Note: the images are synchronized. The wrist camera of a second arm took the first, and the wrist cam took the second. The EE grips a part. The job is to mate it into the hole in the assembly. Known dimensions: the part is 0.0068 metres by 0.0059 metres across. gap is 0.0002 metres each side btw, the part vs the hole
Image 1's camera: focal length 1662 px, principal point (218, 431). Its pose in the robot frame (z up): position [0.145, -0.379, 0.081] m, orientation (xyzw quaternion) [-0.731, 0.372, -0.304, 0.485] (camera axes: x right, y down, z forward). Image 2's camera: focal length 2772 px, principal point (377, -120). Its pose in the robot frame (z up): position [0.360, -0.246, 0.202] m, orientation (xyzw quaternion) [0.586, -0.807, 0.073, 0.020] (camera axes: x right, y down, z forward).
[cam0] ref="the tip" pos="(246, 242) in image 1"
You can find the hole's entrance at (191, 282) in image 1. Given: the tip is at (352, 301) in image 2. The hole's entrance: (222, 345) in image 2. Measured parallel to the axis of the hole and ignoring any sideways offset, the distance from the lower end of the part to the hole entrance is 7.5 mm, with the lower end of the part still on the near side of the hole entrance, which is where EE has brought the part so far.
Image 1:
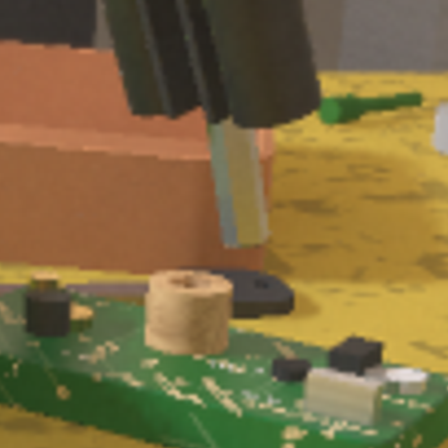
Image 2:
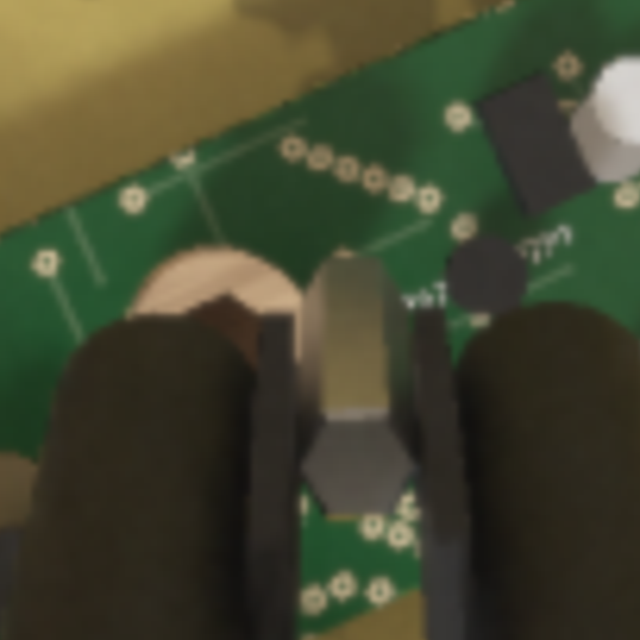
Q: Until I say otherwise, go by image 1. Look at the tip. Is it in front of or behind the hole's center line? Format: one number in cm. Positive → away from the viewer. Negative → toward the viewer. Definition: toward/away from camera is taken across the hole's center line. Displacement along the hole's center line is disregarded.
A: -0.39

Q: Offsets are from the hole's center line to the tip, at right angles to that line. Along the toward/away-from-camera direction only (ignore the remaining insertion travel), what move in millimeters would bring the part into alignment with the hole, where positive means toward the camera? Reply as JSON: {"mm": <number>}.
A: {"mm": -3.9}

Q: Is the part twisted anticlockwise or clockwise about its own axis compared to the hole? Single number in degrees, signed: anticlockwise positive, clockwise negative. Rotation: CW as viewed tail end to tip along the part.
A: -22

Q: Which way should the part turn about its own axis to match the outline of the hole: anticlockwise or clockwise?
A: anticlockwise

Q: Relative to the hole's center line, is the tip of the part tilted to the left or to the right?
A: right

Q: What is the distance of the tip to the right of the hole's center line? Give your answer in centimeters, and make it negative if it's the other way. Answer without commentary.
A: 0.75

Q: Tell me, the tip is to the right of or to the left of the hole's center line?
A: right
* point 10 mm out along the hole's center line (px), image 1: (196, 214)
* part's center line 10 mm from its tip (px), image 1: (237, 173)
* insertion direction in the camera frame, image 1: [-0.08, 0.93, 0.35]
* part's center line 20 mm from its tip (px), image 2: (355, 393)
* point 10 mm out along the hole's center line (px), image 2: (232, 357)
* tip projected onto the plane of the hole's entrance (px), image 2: (340, 295)
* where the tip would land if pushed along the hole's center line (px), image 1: (242, 294)
